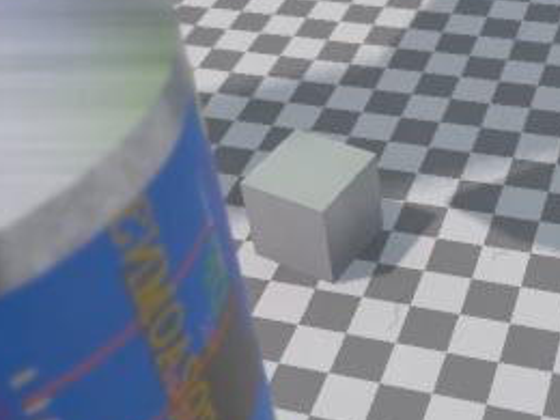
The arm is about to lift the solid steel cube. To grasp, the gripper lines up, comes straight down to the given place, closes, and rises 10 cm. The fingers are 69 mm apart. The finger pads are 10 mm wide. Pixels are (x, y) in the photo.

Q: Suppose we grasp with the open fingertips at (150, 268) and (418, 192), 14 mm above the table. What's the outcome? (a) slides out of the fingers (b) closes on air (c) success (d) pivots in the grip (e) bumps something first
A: a
